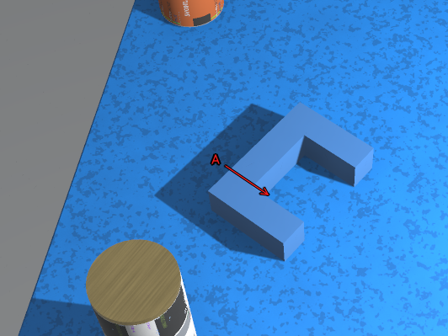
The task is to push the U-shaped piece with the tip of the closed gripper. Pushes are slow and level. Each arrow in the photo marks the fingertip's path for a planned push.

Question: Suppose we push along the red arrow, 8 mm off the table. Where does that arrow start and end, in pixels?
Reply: From (225, 165) to (267, 194)

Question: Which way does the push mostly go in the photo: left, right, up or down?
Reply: right

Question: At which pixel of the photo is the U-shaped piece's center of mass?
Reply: (285, 174)

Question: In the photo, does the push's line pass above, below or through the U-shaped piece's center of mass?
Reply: Below it

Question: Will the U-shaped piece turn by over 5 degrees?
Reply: Yes
